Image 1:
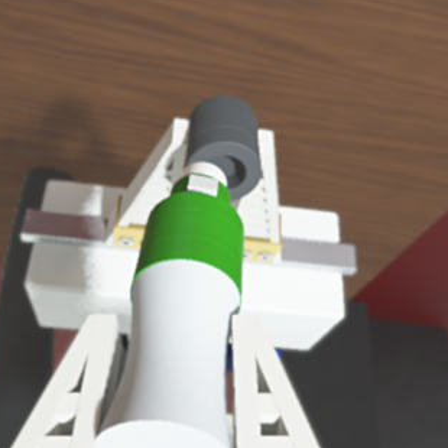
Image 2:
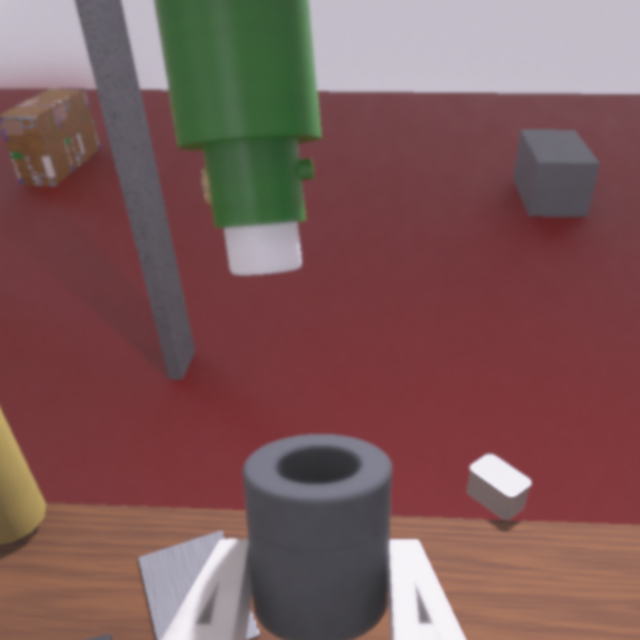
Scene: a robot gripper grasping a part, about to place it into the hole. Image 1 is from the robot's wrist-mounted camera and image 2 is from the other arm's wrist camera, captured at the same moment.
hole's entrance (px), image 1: (224, 173)
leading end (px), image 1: (202, 181)
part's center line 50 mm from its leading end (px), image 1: (175, 369)
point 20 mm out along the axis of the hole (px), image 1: (225, 223)
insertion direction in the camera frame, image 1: [-0.01, -0.68, 0.74]
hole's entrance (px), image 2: (317, 463)
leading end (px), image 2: (266, 269)
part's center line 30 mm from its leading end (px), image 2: (236, 35)
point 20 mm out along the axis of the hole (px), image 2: (314, 323)
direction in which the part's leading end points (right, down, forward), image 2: [0.07, 0.93, 0.37]
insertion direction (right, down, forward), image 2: [-0.01, 0.91, 0.41]
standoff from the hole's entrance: 24.3 mm
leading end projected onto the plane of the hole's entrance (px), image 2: (274, 419)
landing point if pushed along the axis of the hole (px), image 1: (203, 120)
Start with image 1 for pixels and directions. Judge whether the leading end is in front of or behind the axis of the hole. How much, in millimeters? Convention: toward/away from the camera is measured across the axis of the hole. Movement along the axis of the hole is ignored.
in front, 17.1 mm
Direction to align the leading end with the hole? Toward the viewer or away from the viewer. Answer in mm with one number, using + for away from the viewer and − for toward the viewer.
17.1
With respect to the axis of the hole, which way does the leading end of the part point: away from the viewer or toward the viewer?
away
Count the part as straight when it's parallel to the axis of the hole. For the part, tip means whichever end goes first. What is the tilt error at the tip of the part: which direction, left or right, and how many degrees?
Right, 4°
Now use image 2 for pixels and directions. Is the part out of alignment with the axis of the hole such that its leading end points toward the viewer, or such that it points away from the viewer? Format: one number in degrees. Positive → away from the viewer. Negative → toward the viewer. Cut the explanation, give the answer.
-3
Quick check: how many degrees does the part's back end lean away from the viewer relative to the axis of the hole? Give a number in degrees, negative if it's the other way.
3
